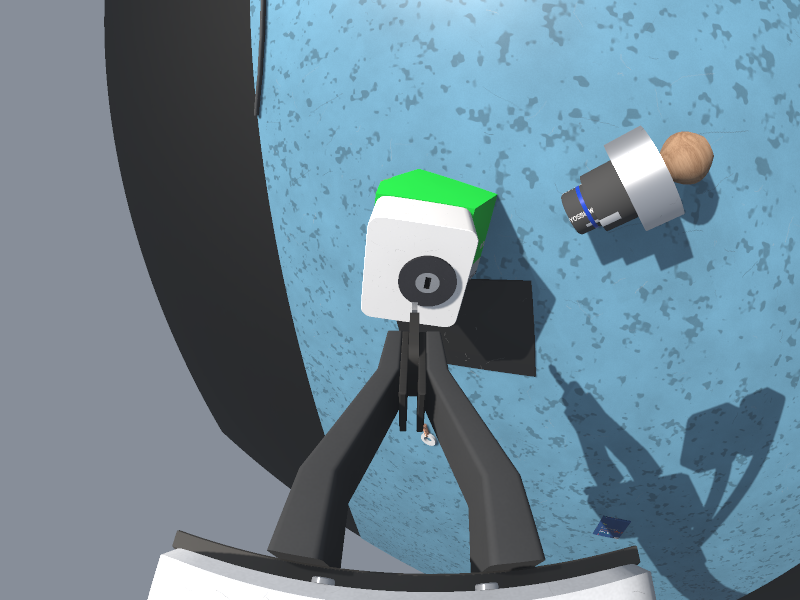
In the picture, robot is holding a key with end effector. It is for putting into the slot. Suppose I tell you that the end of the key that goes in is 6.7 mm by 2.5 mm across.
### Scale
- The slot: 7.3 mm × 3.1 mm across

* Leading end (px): [414, 303]
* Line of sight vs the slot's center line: 34°
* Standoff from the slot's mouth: 27 mm
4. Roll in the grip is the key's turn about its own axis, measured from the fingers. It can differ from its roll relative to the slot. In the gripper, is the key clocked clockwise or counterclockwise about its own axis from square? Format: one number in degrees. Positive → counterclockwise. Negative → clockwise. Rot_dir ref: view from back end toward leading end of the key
0
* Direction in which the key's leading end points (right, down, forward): [0.05, -0.60, 0.80]
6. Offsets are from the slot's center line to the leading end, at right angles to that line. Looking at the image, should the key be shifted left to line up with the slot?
No
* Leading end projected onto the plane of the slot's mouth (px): [416, 271]
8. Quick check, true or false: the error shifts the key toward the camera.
True
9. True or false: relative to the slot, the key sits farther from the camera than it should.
False
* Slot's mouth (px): [427, 283]
